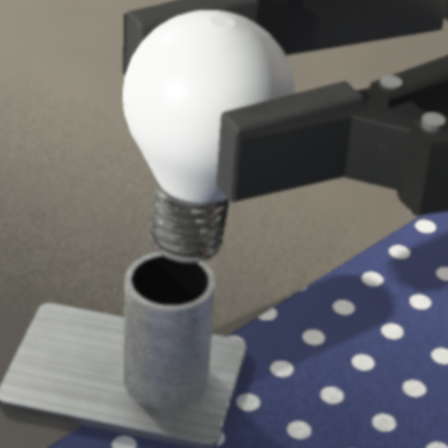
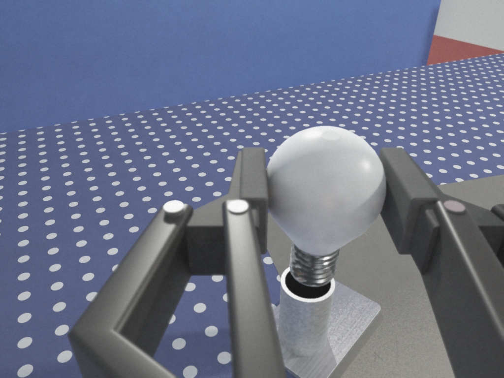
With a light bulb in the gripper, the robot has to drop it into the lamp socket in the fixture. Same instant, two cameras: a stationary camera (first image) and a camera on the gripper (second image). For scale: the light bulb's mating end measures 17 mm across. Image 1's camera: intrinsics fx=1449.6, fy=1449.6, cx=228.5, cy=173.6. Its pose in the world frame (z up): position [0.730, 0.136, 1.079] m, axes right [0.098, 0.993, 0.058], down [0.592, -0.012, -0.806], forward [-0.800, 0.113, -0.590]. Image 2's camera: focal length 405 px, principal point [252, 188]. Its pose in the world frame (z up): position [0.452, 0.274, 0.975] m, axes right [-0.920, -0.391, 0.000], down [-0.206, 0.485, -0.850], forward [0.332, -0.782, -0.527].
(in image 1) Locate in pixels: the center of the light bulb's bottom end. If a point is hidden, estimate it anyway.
[184, 242]
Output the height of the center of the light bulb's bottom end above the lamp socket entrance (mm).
9.6
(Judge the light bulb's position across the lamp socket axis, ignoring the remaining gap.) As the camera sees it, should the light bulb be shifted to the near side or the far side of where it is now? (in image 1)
the near side
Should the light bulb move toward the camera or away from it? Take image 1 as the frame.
toward
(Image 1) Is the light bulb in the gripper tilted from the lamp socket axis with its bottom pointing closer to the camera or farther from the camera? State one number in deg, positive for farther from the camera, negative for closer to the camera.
-3
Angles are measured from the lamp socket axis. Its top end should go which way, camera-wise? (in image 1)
Toward the camera.
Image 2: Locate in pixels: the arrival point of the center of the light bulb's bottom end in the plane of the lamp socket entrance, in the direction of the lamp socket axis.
[310, 288]
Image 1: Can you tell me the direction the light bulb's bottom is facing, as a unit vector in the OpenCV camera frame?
[-0.15, 0.83, 0.54]
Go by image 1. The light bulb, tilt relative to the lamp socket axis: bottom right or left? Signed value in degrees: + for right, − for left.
-6
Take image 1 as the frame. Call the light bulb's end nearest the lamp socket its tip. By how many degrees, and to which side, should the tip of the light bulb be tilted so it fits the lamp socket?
6° to the right
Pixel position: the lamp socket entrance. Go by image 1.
[170, 279]
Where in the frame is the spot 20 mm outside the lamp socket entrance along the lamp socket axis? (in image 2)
[311, 241]
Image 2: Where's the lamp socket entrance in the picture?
[307, 281]
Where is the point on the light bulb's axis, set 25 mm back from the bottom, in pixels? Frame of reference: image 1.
[200, 150]
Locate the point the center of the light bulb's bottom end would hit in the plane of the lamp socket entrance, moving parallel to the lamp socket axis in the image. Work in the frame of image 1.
[183, 274]
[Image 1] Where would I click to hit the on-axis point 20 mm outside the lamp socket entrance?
[173, 211]
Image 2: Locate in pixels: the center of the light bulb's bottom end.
[312, 269]
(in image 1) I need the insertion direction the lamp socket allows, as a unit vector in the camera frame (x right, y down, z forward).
[-0.06, 0.81, 0.59]
